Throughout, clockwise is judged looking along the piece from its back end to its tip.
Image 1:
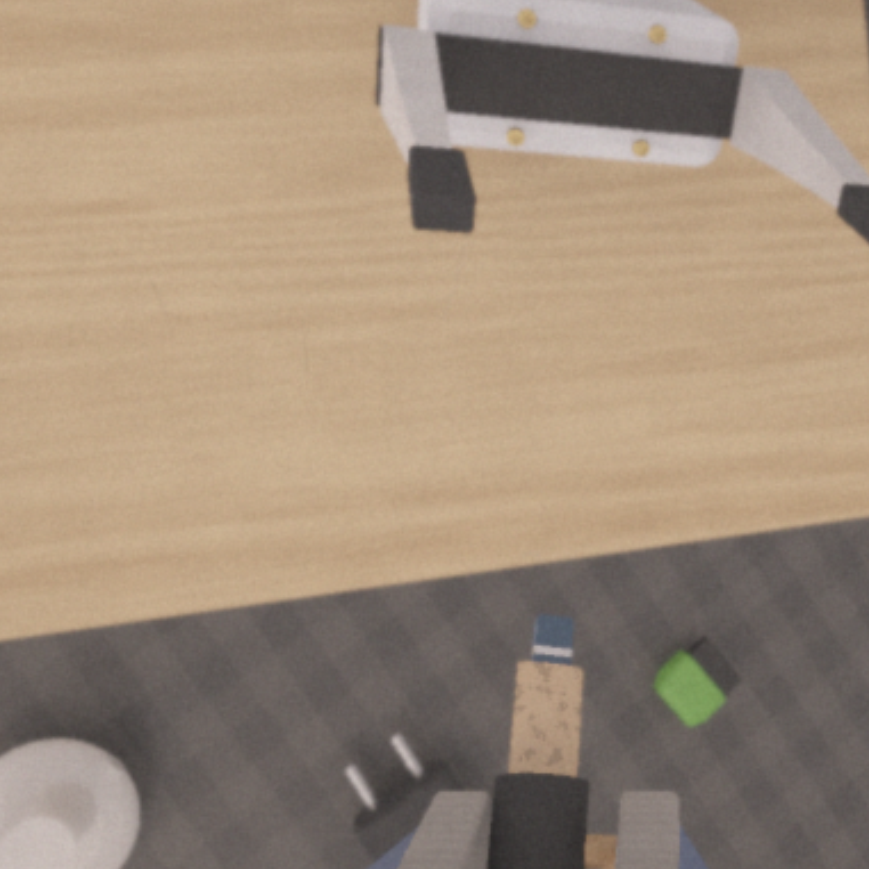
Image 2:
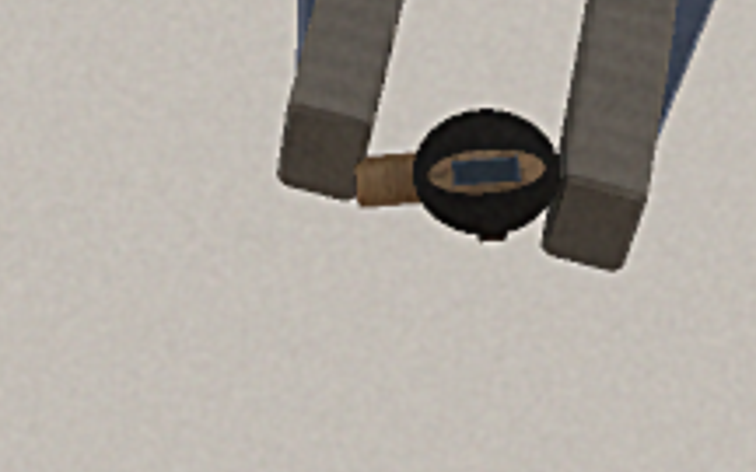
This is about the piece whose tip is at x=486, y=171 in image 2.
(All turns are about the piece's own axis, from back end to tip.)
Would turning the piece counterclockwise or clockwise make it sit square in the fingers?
counterclockwise
